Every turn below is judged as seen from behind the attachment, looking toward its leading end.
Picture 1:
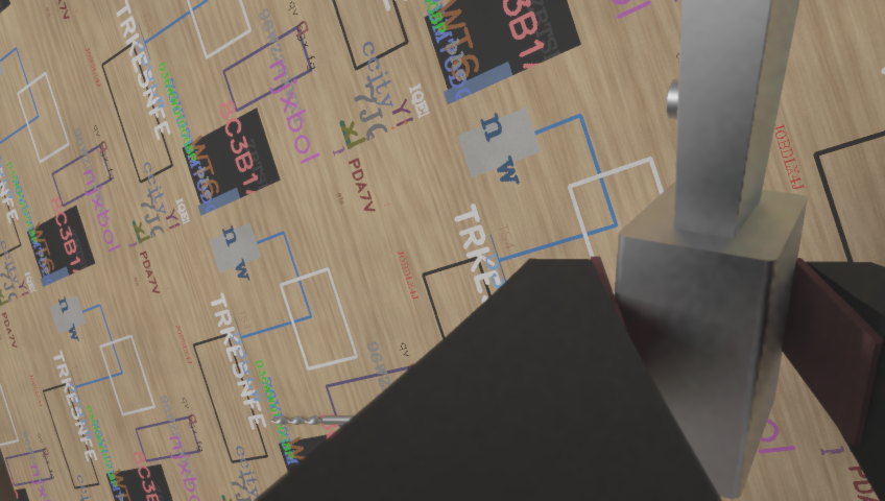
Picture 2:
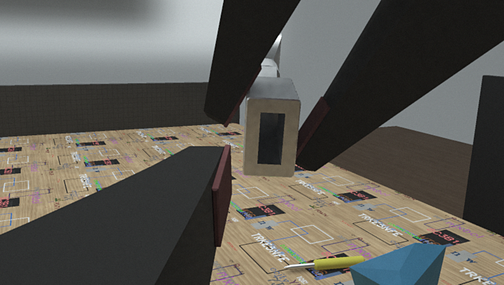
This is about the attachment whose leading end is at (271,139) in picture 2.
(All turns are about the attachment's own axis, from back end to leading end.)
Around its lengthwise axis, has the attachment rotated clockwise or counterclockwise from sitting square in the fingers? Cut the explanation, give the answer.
clockwise
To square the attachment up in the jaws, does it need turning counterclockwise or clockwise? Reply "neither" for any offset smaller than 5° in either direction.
counterclockwise
